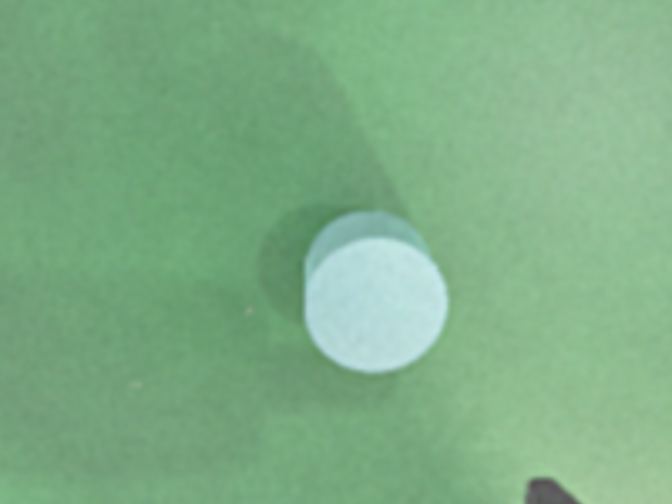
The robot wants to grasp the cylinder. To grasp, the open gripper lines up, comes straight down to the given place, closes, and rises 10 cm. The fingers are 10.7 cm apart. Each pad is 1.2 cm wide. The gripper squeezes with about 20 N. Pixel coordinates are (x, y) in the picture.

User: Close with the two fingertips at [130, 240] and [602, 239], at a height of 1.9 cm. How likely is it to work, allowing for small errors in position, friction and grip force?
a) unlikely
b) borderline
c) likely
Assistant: b
